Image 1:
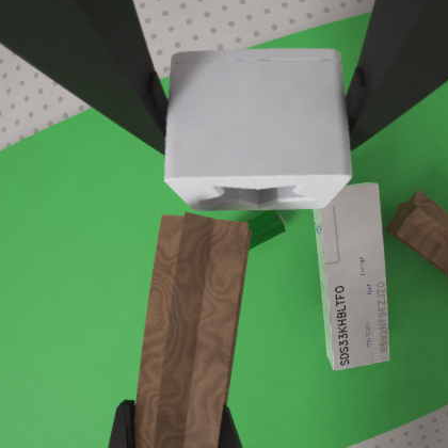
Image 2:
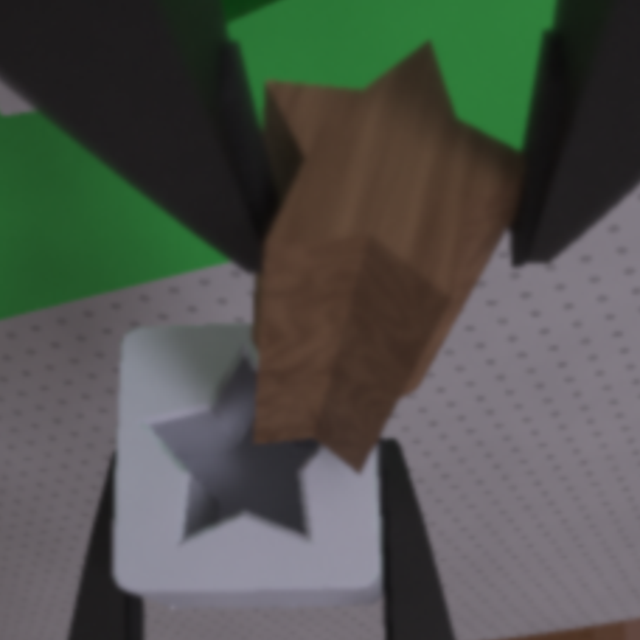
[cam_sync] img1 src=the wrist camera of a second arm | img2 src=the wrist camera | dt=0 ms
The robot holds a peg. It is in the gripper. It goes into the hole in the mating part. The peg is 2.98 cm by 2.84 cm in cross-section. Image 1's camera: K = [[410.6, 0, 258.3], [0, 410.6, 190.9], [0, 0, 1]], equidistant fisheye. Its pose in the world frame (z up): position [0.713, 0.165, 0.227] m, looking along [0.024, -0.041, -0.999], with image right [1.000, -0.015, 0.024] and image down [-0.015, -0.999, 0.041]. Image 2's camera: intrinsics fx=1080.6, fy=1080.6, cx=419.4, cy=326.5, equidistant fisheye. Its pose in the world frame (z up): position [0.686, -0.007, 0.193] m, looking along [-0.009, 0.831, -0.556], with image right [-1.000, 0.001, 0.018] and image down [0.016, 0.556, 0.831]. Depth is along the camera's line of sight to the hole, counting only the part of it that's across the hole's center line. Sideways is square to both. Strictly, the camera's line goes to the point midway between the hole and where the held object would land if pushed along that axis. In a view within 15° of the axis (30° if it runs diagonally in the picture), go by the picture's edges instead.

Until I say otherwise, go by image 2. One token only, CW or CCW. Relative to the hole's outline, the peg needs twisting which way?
CCW

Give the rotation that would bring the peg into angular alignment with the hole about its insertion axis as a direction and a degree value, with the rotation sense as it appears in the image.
anticlockwise 16.6 deg

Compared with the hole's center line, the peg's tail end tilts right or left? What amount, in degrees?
8.2° right

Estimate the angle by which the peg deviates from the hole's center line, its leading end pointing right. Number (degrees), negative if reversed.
-8.2

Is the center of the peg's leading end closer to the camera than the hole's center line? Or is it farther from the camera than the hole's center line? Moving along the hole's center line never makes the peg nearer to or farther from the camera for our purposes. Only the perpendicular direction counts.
Farther

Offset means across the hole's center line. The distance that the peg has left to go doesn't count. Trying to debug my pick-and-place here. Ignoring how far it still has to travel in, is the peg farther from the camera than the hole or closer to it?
Farther
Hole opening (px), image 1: (258, 197)
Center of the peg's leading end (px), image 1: (209, 221)
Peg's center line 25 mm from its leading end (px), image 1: (198, 301)
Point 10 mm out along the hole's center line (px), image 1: (259, 231)
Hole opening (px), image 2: (242, 452)
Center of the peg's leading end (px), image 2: (327, 390)
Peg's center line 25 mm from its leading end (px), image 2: (340, 342)
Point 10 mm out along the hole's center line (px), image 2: (233, 438)
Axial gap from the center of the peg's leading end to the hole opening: 5.5 mm
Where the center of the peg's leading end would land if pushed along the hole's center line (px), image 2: (329, 399)
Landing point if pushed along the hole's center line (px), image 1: (209, 203)
